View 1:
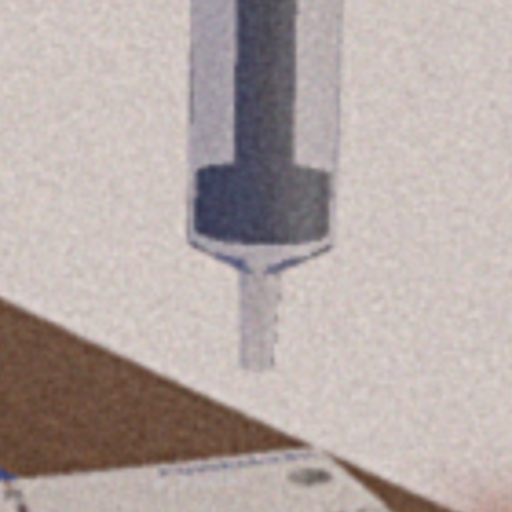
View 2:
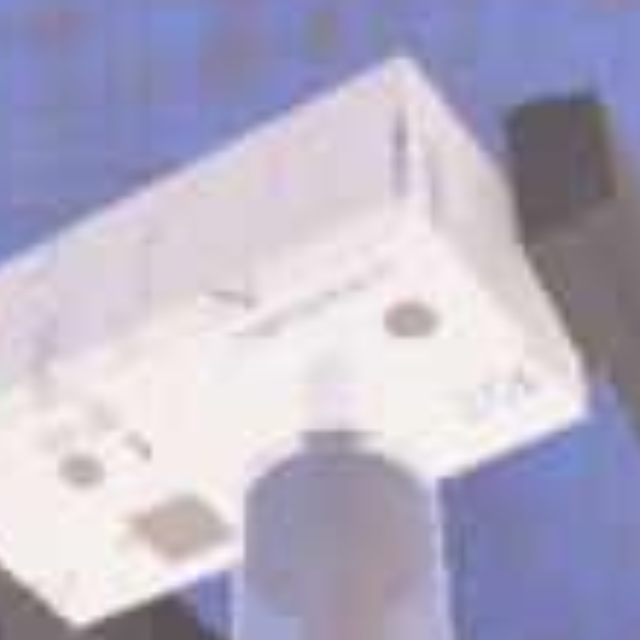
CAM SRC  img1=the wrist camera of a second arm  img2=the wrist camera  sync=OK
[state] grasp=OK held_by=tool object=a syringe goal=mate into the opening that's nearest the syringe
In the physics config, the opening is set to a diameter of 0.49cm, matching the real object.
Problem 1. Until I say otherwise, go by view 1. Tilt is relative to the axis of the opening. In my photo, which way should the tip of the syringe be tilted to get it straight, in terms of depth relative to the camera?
Toward the camera
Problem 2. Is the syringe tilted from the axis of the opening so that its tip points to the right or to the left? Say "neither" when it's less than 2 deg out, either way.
left
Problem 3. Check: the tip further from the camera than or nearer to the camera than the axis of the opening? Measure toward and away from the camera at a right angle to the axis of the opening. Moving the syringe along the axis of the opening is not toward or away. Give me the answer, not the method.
further
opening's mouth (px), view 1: [308, 476]
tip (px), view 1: [256, 367]
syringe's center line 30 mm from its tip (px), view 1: [265, 83]
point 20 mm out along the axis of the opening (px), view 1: [309, 287]
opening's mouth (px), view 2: [410, 321]
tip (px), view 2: [328, 364]
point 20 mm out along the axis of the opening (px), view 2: [412, 494]
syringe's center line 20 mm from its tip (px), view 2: [338, 560]
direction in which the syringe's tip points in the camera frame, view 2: [-0.03, -0.69, 0.72]
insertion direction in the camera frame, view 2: [0.03, -0.67, 0.74]
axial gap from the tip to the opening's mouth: 10 mm
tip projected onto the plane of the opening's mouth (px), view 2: [330, 280]
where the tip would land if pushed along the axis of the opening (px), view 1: [256, 456]
